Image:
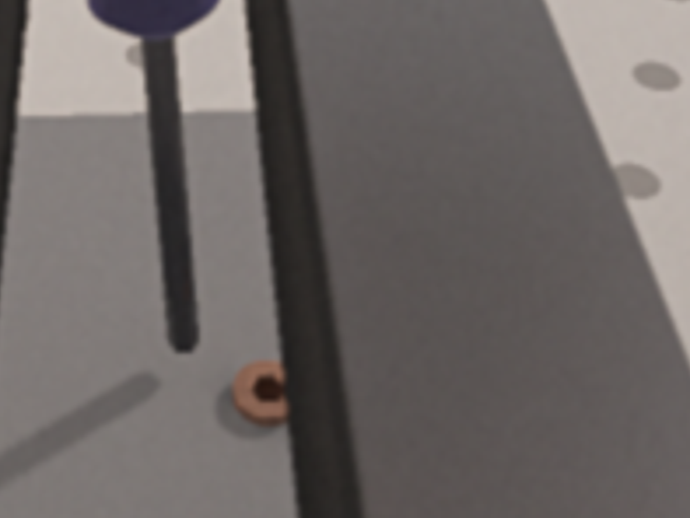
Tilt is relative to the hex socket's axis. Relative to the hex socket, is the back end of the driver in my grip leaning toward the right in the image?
No

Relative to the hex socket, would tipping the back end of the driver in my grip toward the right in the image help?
Yes

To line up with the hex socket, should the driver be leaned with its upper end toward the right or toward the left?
Its upper end should be leaned toward the right.

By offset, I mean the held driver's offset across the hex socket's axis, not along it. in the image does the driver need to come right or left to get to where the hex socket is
right

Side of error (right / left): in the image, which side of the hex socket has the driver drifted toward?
Left

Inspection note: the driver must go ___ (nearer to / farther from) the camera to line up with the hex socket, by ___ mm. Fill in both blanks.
Nearer to, 5 mm

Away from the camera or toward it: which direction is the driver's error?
Away from the camera.

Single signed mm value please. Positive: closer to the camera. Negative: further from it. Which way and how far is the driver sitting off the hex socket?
-5
